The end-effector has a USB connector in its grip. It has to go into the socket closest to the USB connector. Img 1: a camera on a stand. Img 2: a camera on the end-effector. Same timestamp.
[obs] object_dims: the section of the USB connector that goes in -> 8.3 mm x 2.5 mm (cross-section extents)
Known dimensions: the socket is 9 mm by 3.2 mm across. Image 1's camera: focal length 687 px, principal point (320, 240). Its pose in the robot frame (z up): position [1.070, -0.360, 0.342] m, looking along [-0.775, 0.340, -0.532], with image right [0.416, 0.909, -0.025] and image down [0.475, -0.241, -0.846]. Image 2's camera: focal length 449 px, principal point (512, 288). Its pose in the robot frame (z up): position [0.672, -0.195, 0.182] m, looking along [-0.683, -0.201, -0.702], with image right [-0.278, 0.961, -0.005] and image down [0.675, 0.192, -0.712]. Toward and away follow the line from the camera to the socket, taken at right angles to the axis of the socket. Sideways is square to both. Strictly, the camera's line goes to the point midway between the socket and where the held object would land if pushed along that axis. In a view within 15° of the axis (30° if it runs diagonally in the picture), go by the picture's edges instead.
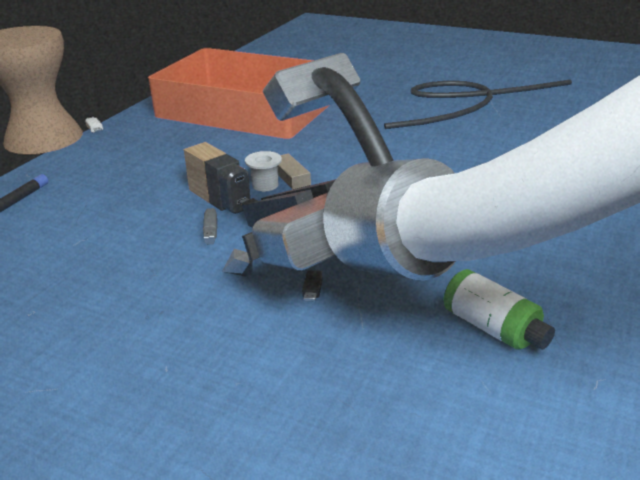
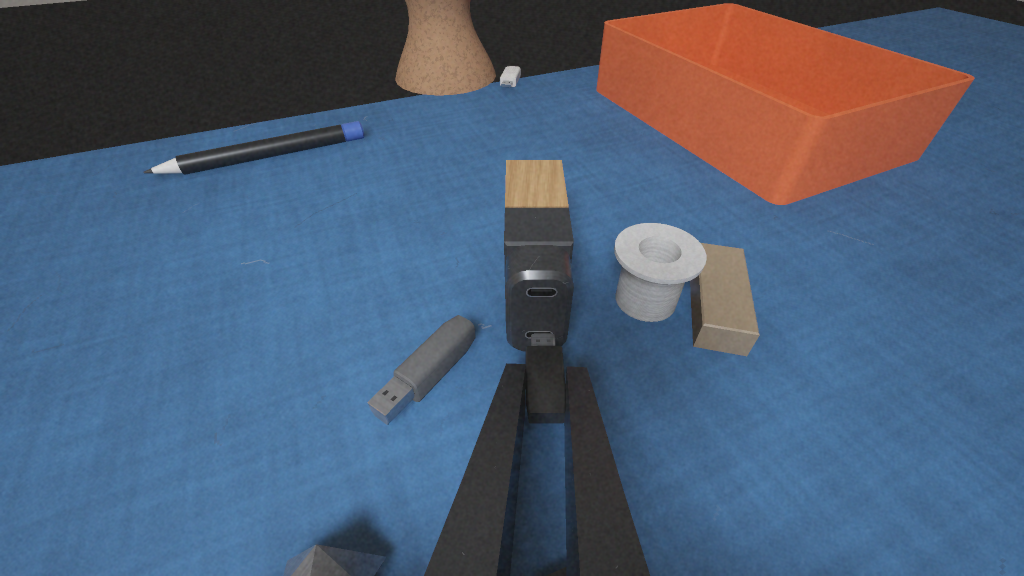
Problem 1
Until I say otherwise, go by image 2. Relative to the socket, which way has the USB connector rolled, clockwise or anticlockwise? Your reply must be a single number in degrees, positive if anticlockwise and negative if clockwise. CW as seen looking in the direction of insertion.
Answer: +2
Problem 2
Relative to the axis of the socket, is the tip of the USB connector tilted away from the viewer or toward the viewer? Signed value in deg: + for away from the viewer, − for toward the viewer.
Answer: 0
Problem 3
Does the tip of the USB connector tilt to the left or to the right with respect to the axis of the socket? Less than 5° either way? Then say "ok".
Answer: ok
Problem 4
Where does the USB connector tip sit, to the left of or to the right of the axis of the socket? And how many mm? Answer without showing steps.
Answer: 1.3 mm right
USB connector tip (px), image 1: (243, 200)
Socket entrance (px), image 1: (241, 200)
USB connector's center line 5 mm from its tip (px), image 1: (246, 202)
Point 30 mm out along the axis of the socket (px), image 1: (262, 213)
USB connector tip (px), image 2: (542, 335)
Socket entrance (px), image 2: (539, 334)
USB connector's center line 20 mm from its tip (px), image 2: (545, 385)
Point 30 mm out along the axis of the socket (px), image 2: (543, 413)
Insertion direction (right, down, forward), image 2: [0.00, -0.70, 0.71]
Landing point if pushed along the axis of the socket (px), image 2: (542, 334)
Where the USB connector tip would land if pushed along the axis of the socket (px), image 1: (243, 200)
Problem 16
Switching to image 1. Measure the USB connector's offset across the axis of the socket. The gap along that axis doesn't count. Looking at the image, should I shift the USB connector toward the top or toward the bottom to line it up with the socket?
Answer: Shift it toward the bottom of the image.
